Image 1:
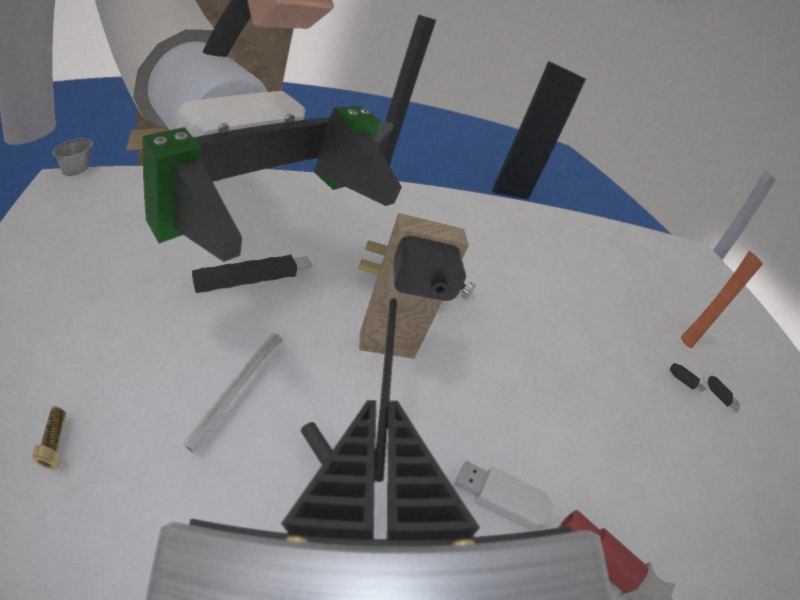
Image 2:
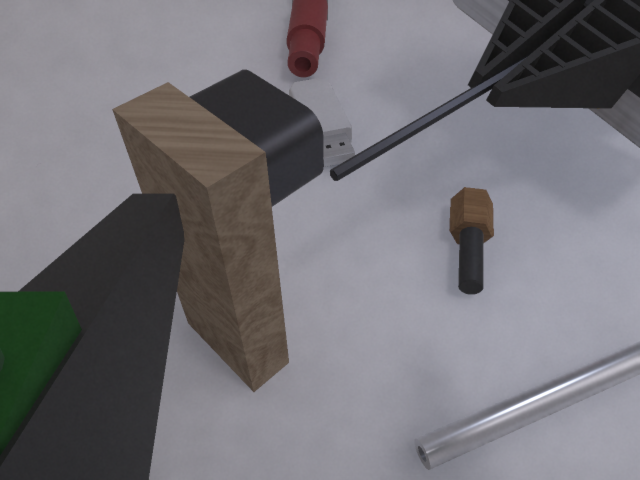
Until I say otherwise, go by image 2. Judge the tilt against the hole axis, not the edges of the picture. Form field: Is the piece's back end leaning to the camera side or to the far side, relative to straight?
The back end leans 4° to the camera side.
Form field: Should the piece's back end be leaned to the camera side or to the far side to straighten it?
The back end should be leaned 4° to the far side.
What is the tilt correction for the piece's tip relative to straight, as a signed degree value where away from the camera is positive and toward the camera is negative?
-4°
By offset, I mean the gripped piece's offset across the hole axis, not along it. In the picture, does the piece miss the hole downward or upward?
It misses downward in the picture.
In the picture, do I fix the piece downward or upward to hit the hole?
Fix it upward in the picture.
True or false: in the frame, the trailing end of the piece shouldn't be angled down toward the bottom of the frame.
True
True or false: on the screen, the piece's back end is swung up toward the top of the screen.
False
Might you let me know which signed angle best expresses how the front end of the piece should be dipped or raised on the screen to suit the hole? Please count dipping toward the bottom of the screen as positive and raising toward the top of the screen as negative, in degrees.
+3°
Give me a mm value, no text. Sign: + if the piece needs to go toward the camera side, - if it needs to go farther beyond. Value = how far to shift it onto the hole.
-4
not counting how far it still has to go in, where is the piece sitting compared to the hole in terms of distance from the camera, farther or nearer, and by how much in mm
nearer, 4 mm
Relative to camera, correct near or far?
Far
